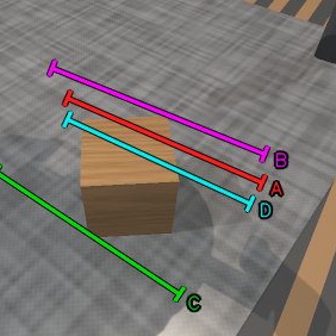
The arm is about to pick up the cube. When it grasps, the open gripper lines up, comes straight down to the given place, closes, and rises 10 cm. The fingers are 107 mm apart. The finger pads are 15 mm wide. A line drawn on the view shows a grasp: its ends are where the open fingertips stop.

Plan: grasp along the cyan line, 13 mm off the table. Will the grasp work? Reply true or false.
false
